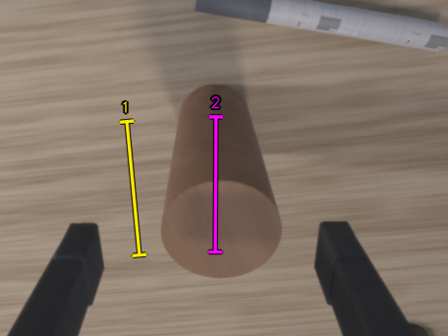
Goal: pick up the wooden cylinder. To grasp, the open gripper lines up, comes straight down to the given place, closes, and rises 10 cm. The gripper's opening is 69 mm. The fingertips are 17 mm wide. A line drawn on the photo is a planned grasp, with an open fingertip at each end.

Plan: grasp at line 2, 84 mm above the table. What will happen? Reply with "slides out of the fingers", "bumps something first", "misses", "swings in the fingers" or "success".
success
